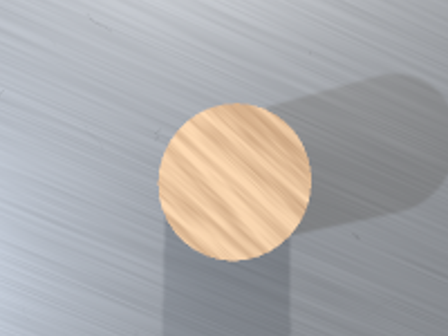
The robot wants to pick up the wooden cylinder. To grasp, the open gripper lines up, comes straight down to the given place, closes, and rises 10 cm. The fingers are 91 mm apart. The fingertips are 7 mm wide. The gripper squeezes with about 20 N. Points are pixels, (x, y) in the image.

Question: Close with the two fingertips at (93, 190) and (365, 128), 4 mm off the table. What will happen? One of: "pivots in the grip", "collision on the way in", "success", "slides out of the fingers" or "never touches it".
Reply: success
